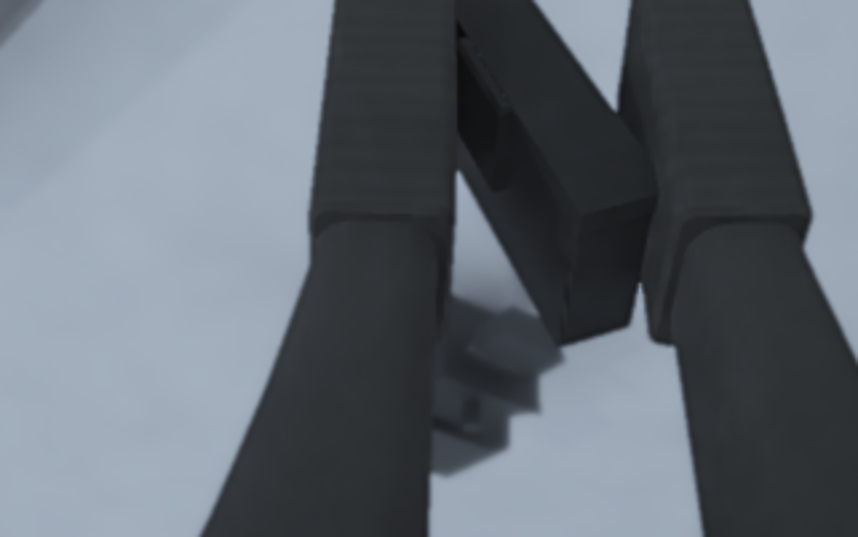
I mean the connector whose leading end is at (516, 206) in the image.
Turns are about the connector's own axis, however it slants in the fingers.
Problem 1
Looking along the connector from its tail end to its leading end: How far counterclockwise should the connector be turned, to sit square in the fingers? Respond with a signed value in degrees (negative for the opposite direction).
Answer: -21.0
